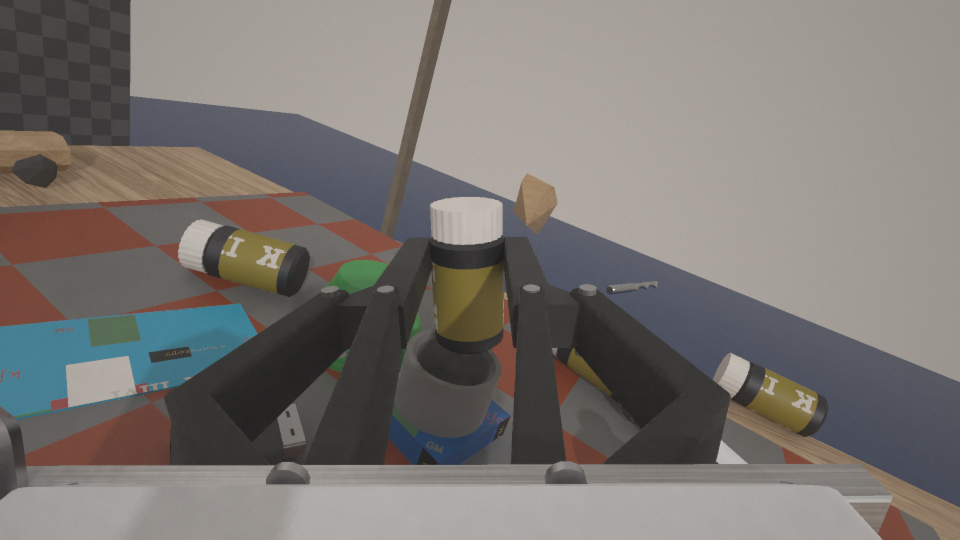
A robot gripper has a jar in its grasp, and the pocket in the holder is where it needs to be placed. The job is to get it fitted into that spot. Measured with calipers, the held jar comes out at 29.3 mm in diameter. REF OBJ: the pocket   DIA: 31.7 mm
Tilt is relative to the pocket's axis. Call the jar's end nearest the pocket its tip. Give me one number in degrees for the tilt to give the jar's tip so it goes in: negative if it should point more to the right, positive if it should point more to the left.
+18°
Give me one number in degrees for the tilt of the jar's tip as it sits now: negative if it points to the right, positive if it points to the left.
-18°
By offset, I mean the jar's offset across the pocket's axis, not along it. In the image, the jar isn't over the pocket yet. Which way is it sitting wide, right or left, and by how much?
Right, 3.2 mm
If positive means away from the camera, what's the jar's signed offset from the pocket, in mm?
+9.3 mm
